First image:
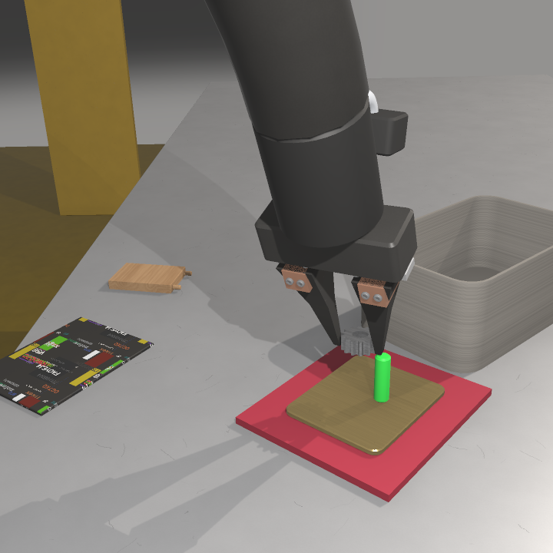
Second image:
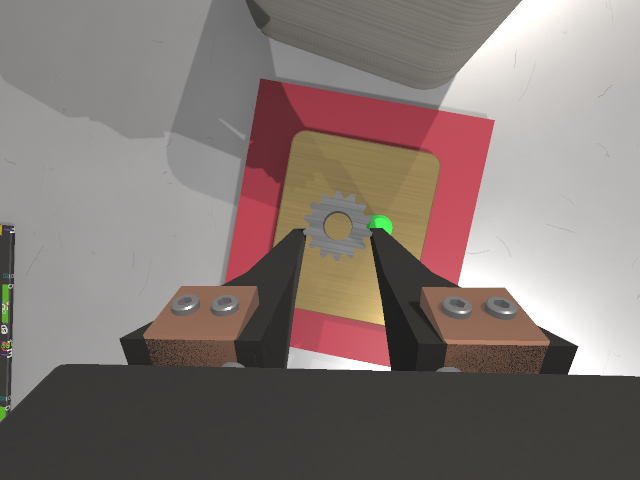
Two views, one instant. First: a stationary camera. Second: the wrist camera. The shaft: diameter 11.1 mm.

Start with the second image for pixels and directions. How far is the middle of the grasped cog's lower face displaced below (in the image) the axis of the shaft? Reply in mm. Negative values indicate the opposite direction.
-0.6
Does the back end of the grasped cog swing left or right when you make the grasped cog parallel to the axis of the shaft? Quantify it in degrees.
Right, 2.3 degrees
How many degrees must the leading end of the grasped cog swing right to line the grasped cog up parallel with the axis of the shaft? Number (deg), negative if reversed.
-2.3
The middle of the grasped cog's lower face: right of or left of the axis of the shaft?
Left
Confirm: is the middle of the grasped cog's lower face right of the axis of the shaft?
No
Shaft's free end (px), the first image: (383, 355)
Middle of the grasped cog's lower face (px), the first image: (360, 347)
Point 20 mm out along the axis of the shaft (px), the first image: (384, 330)
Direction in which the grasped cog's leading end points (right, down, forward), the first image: [0.03, 0.94, 0.34]
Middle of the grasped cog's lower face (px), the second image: (338, 226)
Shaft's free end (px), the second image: (379, 228)
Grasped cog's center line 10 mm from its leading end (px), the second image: (337, 225)
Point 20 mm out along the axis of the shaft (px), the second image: (387, 230)
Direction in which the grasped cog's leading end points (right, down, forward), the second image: [0.09, 0.01, 1.00]
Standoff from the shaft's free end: 1.3 mm
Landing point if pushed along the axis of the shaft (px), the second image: (338, 226)
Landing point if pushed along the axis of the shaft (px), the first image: (360, 349)
